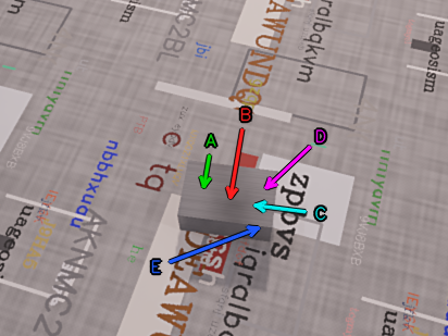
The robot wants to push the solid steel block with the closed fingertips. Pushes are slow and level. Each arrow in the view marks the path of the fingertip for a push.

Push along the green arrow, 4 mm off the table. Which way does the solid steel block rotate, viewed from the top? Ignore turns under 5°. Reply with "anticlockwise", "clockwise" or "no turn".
anticlockwise

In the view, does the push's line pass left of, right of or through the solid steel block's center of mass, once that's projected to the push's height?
Left of it
